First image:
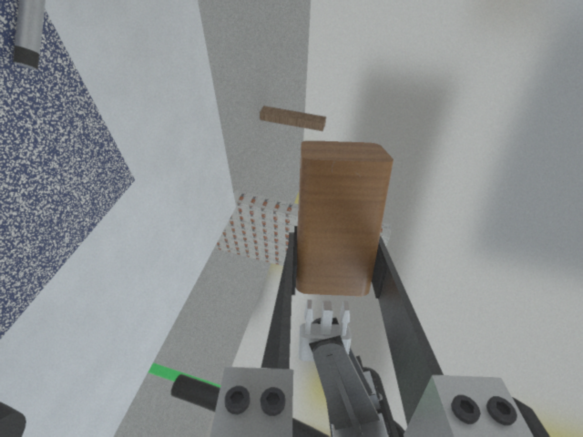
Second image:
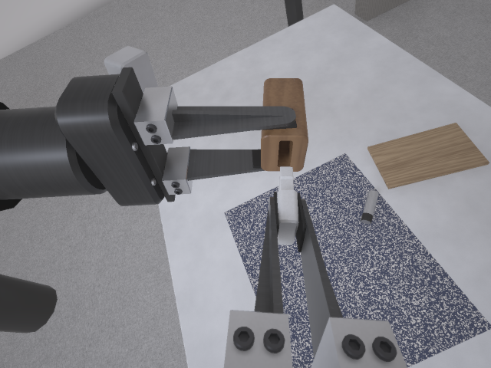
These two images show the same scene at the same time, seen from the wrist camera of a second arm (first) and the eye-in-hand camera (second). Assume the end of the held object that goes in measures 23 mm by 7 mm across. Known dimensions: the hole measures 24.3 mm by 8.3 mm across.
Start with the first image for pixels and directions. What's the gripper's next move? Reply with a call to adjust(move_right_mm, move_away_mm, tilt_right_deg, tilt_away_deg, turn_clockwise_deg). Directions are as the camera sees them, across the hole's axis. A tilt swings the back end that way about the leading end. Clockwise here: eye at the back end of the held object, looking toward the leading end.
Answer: adjust(0.4, 0.2, 0, 0, 0)
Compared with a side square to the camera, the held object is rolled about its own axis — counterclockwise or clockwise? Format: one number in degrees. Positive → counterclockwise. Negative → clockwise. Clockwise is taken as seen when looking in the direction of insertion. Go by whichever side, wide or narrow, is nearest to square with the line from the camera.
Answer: -8.7
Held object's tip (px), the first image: x=327, y=304
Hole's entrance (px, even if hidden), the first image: x=332, y=274
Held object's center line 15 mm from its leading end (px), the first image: x=325, y=326
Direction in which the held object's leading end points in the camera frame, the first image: [0.03, -0.89, -0.46]
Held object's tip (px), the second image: x=285, y=178
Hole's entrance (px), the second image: x=284, y=154
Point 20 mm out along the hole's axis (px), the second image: x=285, y=179
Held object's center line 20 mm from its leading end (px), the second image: x=285, y=207
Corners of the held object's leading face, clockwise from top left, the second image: x=280, y=166, x=292, y=167, x=289, y=188, x=278, y=188
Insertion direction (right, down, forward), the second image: [0.07, -0.80, 0.60]
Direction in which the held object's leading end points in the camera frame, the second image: [0.07, -0.80, 0.60]
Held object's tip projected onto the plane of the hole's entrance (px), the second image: x=284, y=155
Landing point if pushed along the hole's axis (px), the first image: x=331, y=275
